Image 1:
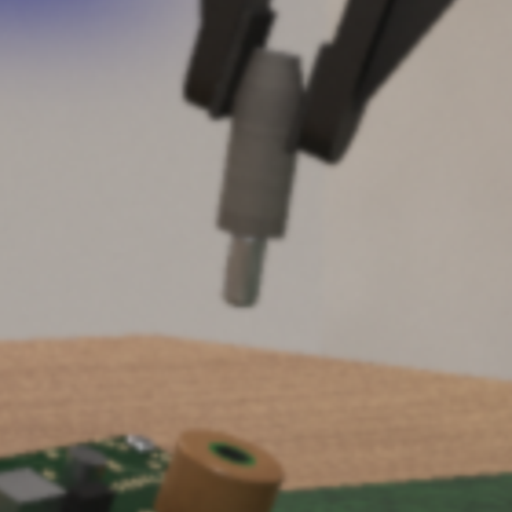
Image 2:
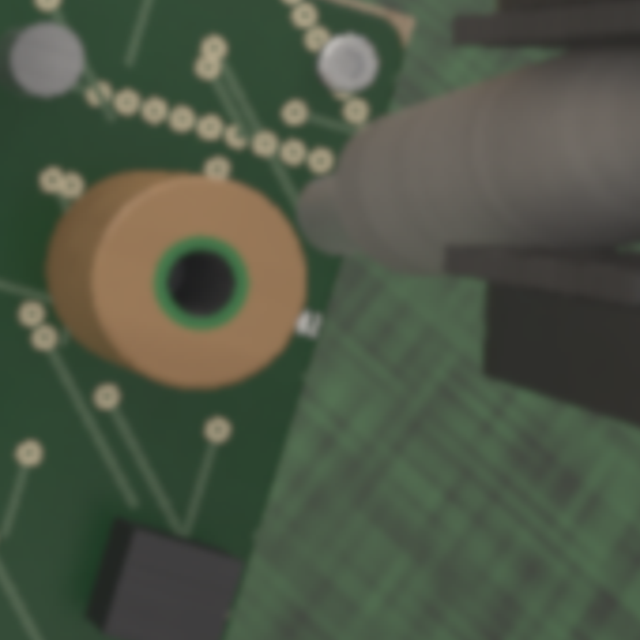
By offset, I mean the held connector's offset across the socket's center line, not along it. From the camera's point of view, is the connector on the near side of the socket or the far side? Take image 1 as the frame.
The far side.
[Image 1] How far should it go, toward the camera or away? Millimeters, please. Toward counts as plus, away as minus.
+1 mm
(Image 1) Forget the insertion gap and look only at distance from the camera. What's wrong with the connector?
Too far from the camera.
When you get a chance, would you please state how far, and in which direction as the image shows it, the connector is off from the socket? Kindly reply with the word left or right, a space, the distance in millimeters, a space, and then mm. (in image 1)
left 7 mm
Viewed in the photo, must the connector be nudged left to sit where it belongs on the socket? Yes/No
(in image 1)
No
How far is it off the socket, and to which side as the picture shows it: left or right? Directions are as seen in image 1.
7 mm to the left
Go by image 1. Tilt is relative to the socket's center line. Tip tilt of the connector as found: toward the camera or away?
As found, the tip is tilted 2.4° toward the camera.
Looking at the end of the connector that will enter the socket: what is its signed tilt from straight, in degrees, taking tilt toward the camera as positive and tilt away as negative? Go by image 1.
2.4°
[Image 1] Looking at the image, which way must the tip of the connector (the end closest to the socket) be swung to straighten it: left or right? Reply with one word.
left
